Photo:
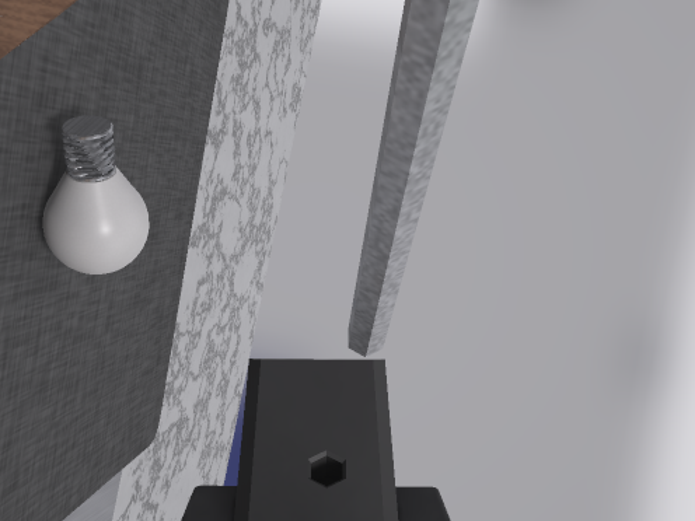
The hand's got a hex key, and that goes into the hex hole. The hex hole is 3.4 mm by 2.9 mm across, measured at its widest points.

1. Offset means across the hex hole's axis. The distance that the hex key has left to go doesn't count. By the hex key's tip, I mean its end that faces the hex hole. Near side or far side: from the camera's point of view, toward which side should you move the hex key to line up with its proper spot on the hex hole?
Far side

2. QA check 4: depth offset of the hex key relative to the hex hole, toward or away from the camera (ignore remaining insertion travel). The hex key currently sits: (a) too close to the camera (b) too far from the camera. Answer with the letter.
a

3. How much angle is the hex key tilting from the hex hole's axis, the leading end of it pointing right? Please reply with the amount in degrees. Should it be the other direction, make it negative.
-3

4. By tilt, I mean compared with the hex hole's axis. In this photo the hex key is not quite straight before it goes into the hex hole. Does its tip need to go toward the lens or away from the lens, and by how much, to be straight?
Toward the lens, 20°

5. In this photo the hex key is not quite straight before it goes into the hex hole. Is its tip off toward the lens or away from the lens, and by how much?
Away from the lens, 20°

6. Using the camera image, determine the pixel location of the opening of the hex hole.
[326, 468]

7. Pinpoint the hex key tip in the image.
[365, 340]

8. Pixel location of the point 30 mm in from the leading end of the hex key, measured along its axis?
[426, 65]

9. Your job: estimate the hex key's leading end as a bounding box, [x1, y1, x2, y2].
[347, 323, 382, 357]

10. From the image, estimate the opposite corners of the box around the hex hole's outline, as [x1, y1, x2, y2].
[311, 454, 342, 483]

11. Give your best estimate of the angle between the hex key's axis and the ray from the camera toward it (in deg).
24°

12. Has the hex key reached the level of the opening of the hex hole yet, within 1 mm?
No

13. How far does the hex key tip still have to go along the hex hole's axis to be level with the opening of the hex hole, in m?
0.0183 m

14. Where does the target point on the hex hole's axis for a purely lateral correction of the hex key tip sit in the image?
[329, 331]

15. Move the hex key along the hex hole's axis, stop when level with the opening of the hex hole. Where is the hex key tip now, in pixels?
[356, 477]

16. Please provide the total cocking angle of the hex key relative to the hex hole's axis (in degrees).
20°
